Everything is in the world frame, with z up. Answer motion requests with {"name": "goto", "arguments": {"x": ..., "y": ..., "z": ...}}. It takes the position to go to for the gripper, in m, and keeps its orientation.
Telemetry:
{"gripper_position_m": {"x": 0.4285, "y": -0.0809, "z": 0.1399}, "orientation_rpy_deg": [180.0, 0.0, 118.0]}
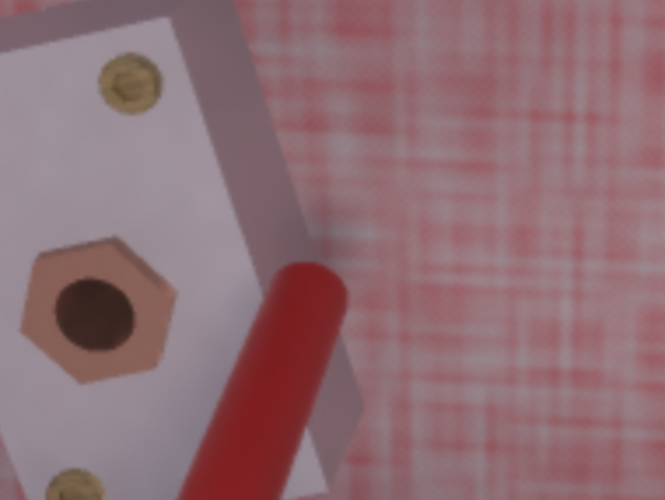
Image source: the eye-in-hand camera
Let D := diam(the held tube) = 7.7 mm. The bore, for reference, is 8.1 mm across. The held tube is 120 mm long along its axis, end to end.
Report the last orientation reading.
[180.0, 0.0, 118.0]
